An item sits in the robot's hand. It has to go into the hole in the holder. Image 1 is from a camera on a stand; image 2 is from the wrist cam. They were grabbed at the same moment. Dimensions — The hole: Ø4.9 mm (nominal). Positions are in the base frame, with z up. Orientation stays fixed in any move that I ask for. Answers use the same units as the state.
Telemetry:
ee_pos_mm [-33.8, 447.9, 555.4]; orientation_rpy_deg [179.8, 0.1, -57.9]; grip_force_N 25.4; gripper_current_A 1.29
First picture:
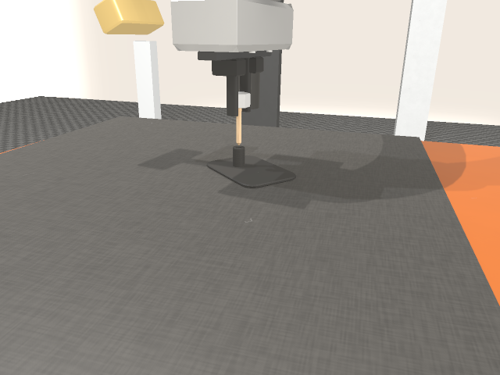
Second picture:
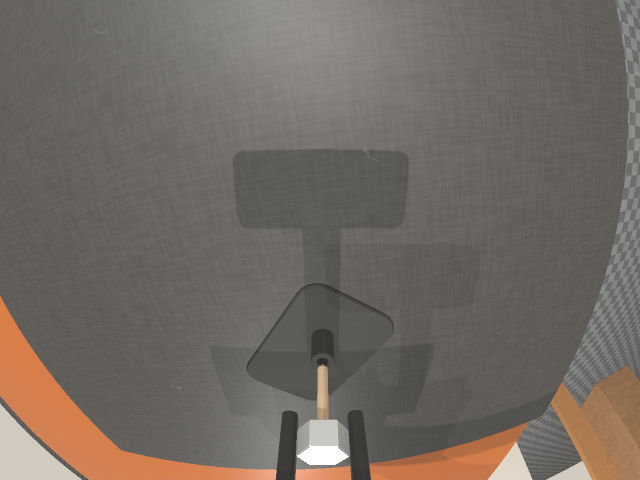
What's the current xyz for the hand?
[-33.8, 447.9, 555.4]
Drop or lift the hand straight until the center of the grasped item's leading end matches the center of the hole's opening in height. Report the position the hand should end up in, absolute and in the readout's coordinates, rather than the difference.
[-33.8, 447.9, 553.8]
